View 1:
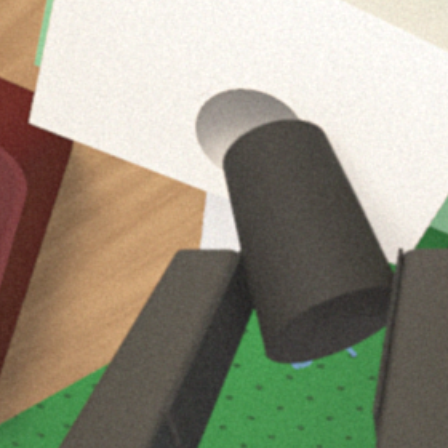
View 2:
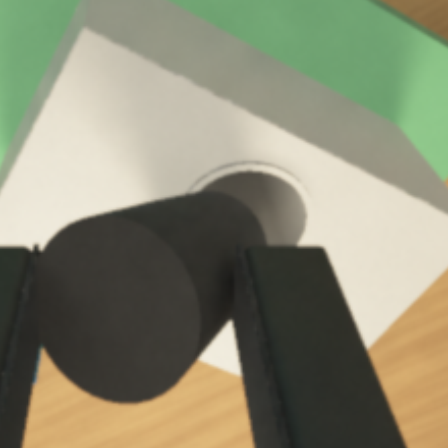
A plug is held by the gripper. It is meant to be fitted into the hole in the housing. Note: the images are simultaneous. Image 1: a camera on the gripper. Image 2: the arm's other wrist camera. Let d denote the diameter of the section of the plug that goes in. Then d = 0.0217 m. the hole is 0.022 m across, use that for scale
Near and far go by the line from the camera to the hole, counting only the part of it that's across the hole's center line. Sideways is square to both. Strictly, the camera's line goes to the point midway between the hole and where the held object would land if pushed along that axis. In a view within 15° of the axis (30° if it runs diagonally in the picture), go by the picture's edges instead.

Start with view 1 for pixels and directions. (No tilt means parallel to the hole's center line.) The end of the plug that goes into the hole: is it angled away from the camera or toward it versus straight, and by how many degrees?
Toward the camera, 6°

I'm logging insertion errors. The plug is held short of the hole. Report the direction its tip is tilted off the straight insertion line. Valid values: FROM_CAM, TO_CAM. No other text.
TO_CAM

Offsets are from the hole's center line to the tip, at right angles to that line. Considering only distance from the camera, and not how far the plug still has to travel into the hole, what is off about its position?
It is too close to the camera

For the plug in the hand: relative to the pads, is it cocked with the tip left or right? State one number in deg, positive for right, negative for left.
-26

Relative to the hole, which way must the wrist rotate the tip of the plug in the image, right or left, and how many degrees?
Right, 34 degrees
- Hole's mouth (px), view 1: x=251, y=137
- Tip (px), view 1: x=276, y=154
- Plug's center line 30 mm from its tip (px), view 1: x=326, y=292
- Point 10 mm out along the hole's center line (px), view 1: x=235, y=166
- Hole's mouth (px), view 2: x=245, y=223
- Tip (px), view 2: x=210, y=247
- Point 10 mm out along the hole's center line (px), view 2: x=253, y=258
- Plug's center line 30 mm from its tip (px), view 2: x=132, y=296
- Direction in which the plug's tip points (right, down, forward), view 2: [0.43, -0.10, 0.90]
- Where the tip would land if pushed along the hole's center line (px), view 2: x=206, y=225
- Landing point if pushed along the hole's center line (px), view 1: x=285, y=135
